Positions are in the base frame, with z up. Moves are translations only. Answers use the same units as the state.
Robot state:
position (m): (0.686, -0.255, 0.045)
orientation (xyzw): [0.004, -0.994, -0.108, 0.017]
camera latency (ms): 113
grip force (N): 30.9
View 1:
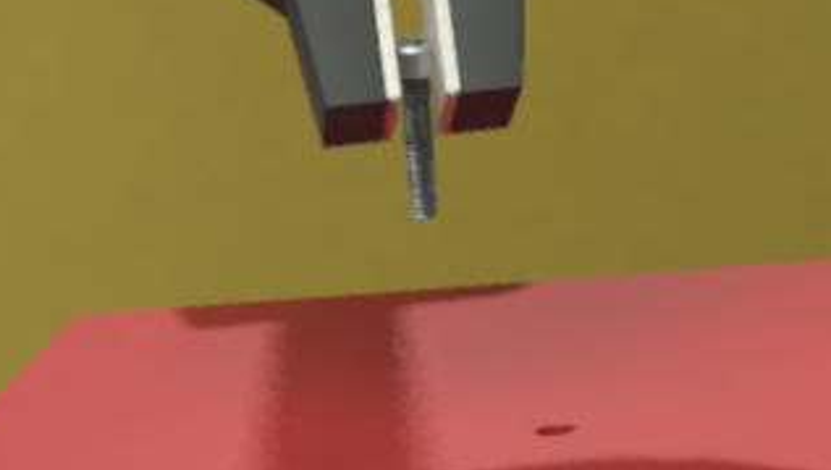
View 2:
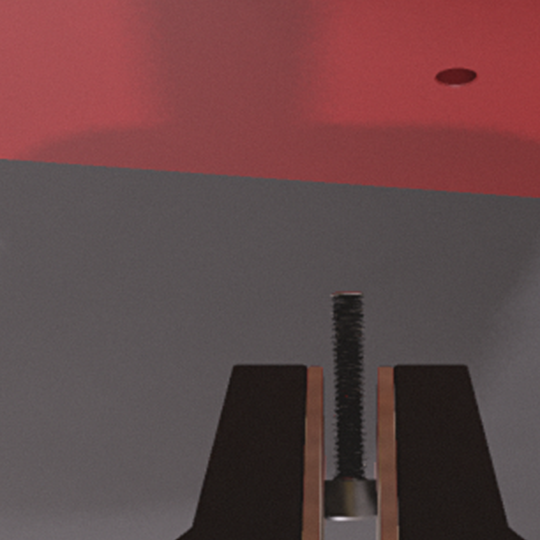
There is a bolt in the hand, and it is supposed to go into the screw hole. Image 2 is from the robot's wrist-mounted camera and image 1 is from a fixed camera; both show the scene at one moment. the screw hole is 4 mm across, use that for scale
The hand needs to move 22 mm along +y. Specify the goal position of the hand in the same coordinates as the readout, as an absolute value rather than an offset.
(0.686, -0.233, 0.045)
